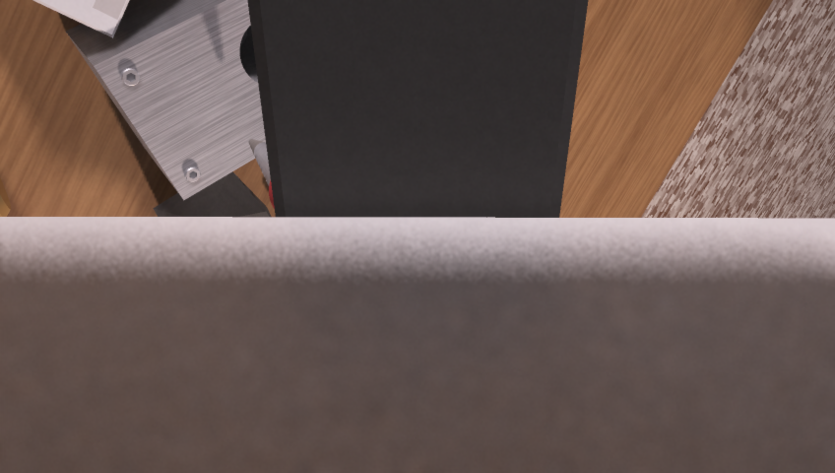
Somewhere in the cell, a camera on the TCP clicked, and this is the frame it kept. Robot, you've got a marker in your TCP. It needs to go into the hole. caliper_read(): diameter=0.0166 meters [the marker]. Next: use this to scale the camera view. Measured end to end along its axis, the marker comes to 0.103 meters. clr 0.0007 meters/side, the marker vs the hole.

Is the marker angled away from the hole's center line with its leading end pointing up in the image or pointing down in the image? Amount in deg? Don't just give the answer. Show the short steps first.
Leading end at [251, 141]
10 mm back along its center line: [266, 154]
If it were straight, that would be at [266, 154]
The difference has a component of 0.0 px down in the image
At about 3.84 px/mm, that's 0.0 / 3.84 = 0.0 mm
Its back end leans asin(0.0 / 10) = 0° that way
Answer: 0°
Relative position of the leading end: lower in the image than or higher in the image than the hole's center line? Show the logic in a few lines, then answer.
Leading end at [251, 141], hole at [273, 52]
Gap along the axis ≈ 9.5 mm
Pushed straight in, it lands at [239, 131]
Its miss has a component of 72.3 px down in the image
Scale that way ≈ 3.75 px/mm
Offset = 72.3 / 3.75 = 19.3 mm
Answer: Lower
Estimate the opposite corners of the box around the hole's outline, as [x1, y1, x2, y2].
[239, 16, 304, 86]
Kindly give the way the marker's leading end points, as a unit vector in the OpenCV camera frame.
[-0.56, -0.41, 0.72]
